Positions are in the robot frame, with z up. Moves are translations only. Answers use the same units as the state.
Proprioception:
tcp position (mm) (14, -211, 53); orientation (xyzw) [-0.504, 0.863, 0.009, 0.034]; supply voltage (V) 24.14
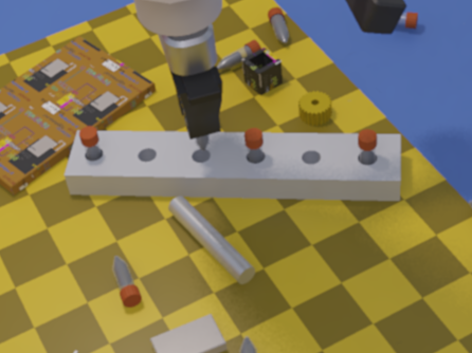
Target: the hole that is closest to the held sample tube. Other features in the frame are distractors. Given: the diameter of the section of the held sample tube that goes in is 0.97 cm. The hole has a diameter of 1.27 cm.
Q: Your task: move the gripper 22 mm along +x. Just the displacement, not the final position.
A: (22, 0, 0)

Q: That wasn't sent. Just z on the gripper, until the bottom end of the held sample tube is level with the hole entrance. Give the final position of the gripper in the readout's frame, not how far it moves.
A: (14, -211, 50)
